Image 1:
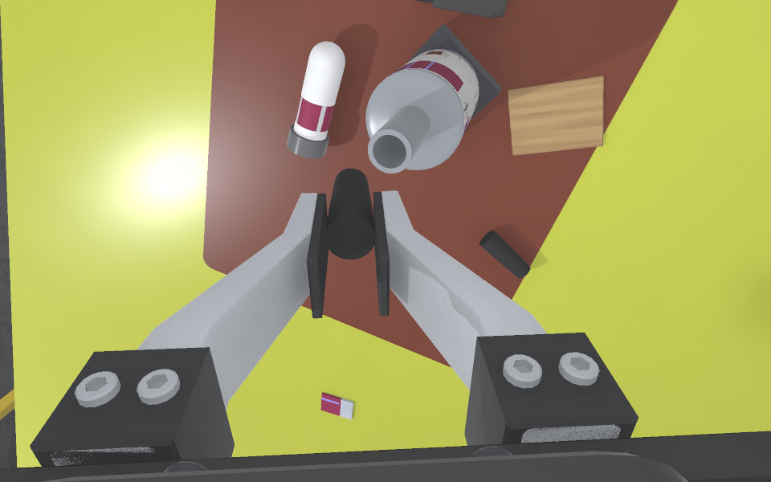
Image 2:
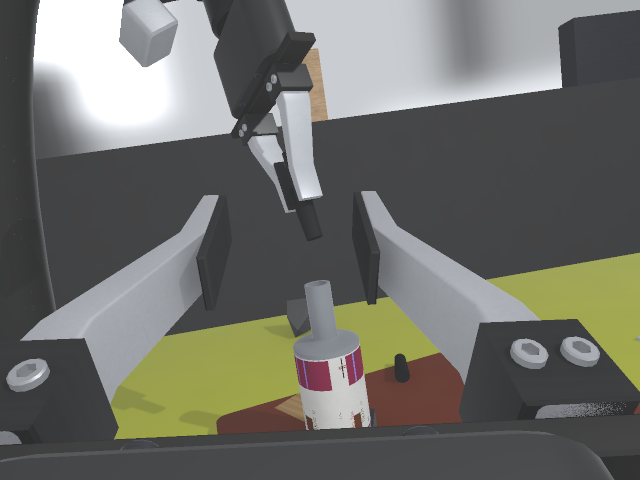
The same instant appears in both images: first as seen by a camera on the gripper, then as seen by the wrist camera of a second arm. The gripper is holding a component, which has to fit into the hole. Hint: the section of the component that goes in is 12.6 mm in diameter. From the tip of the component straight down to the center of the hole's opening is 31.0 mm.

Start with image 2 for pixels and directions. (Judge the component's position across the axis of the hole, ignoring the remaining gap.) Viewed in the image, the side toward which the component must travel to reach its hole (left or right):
Left

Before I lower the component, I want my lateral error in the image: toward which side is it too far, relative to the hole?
The right.

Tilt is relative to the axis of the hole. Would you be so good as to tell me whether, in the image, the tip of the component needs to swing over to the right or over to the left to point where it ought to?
It needs to swing 10° over to the left.

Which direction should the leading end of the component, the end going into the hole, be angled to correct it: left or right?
left

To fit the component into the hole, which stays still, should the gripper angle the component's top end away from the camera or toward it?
Angle the top end 17 degrees toward the camera.

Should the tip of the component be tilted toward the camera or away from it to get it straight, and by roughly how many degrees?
Away from the camera, 17°

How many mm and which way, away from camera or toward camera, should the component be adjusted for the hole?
3 mm away from the camera.

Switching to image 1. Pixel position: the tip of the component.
(351, 184)

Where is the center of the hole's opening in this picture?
(389, 152)

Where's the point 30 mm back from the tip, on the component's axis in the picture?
(350, 227)

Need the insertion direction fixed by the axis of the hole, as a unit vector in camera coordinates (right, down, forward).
[0.28, -0.49, 0.83]

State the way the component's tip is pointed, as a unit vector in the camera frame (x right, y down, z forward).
[-0.05, -0.51, 0.86]

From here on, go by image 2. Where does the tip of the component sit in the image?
(314, 238)

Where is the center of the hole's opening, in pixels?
(317, 283)

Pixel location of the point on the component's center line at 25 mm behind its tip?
(303, 203)

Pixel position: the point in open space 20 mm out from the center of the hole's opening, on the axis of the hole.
(312, 254)

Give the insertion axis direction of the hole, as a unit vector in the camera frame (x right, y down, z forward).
[0.15, 0.98, 0.13]

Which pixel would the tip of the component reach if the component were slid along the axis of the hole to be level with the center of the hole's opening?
(321, 284)

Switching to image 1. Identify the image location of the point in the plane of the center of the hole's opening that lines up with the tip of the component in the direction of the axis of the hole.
(378, 153)

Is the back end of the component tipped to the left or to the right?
right

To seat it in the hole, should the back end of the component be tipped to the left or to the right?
left
